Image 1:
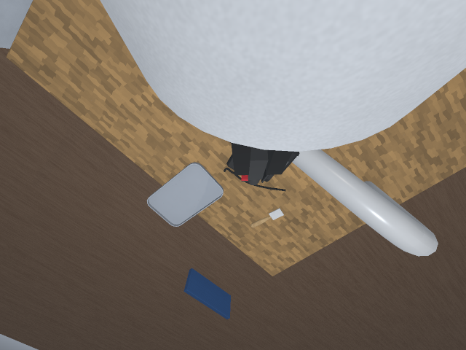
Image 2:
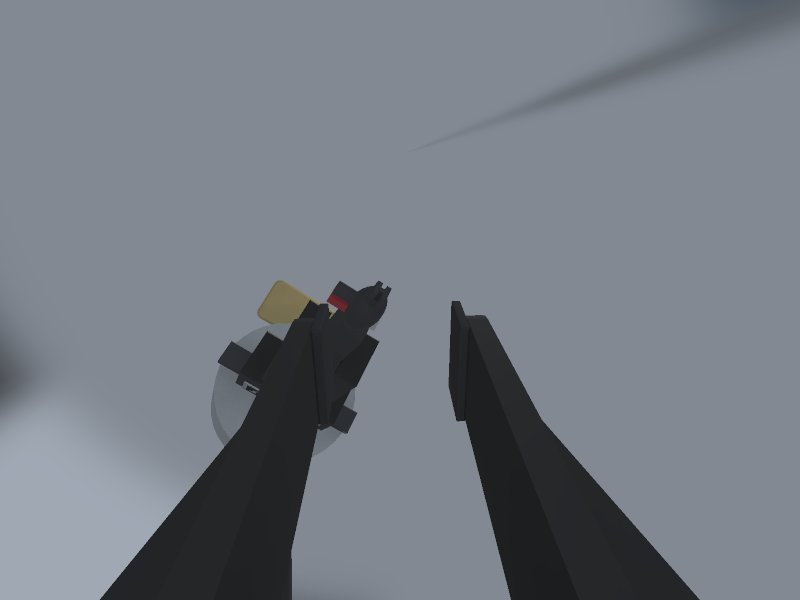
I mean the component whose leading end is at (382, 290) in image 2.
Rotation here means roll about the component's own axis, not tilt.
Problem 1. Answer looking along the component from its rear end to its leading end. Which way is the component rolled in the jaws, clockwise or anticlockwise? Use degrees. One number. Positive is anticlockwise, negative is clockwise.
0
